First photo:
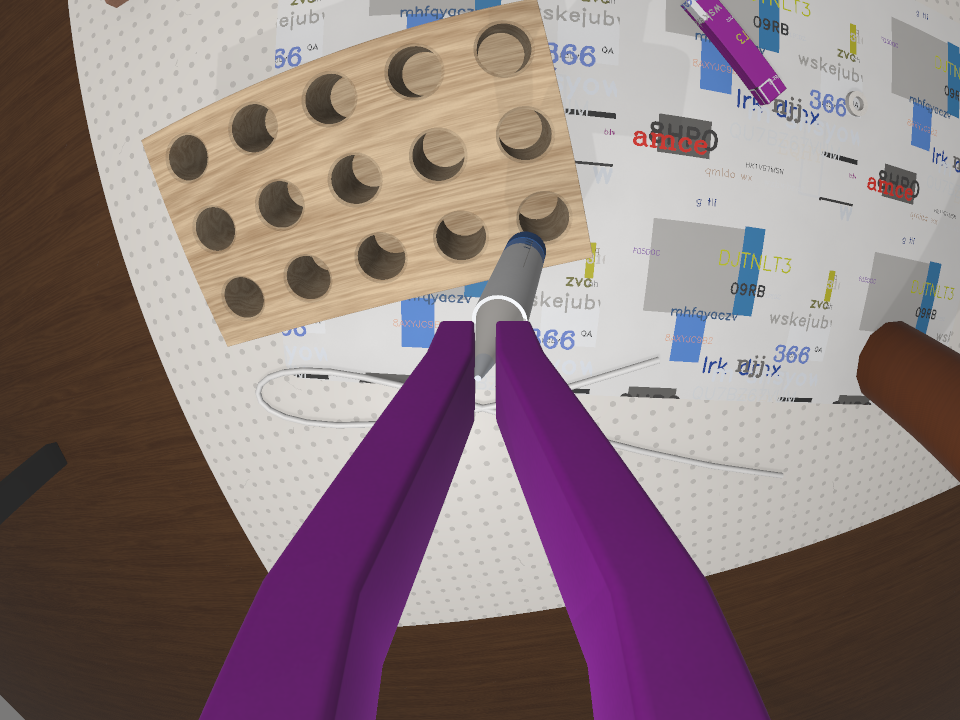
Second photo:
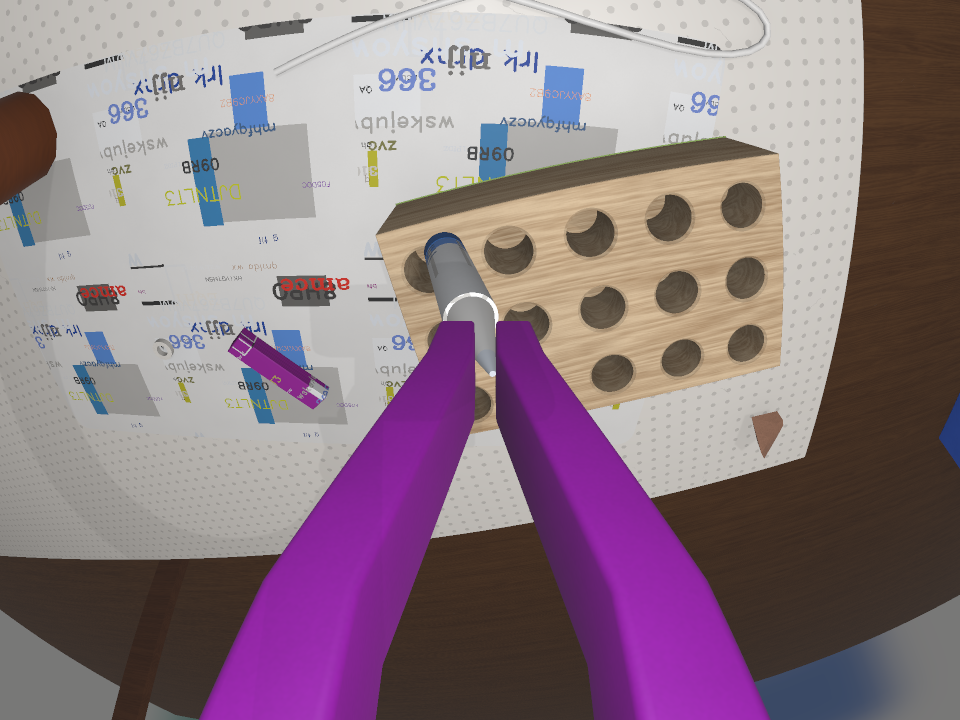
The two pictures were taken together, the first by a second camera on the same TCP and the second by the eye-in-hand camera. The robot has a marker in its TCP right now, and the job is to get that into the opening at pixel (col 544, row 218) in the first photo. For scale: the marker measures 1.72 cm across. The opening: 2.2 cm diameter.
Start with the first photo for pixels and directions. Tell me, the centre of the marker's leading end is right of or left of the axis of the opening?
left

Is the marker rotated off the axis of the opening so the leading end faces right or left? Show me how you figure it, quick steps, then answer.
Leading end at [526, 250]
50 mm back along its center line: [509, 295]
If it were straight, that would be at [537, 295]
The difference has a component of 26.3 px left
At about 2.94 px/mm, that's 26.3 / 2.94 = 8.9 mm
Its back end leans asin(8.9 / 50) = 10° that way, so its leading end points right
Final answer: right

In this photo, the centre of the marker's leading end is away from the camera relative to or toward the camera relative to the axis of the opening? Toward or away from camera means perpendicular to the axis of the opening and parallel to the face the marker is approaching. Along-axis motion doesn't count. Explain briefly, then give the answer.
The first photo: leading end at [526, 250], opening at [544, 218]
The second photo: leading end at [443, 250], opening at [427, 271]
Let g be the gap along the axis, d the offset away from the first photo's camera, and s the offset to the right in the first photo
s ≈ -11.7 mm
In the first photo it looks 9.5 mm out along the axis: 0.27 g + 0.96 d + 0.09 s = 9.5
In the second photo it looks -10.5 mm out along the axis: 0.36 g - 0.75 d + 0.56 s = -10.5
Solving: g = 7.5 mm, d = 8.9 mm
Final answer: away
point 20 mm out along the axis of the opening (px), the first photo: [549, 230]
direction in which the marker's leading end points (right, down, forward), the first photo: [0.20, -0.50, 0.85]
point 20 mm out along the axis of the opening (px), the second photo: [423, 288]
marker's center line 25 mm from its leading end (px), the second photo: [451, 269]
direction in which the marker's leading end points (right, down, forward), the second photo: [-0.18, -0.48, 0.86]
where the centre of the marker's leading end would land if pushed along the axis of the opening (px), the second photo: [445, 245]
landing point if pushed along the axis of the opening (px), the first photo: [525, 244]

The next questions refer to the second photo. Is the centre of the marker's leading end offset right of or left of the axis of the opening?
right
